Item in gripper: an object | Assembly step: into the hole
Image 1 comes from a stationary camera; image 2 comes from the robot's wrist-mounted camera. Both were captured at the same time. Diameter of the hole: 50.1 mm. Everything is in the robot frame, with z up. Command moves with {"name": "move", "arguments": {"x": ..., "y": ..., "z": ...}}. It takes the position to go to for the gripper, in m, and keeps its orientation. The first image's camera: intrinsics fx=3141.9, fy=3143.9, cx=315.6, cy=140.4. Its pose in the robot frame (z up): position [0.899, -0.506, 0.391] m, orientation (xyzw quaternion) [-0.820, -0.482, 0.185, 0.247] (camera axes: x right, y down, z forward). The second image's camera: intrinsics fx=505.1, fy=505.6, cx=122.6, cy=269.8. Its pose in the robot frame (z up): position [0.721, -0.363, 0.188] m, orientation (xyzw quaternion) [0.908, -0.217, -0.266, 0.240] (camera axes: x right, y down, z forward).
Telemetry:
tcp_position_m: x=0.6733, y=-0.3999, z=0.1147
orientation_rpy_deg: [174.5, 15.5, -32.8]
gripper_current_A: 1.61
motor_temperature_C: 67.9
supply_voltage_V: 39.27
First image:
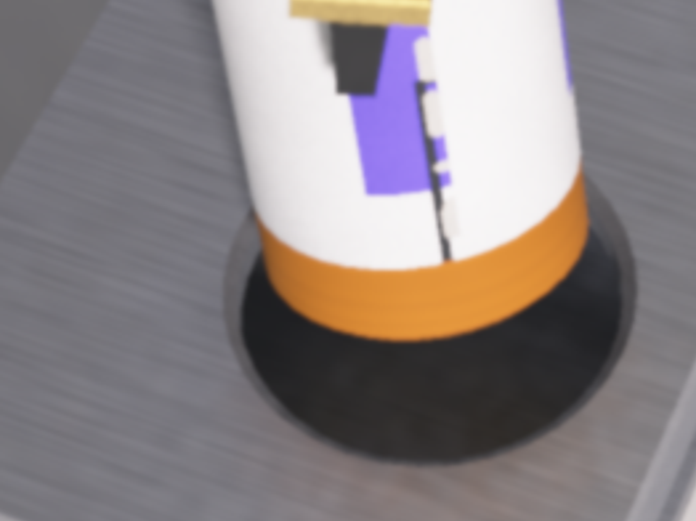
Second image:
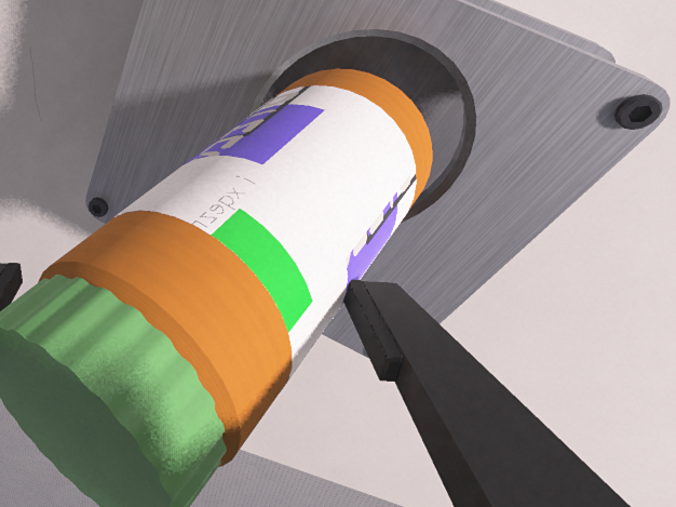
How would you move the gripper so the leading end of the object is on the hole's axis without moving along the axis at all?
{"name": "move", "arguments": {"x": 0.6749, "y": -0.4009, "z": 0.1147}}
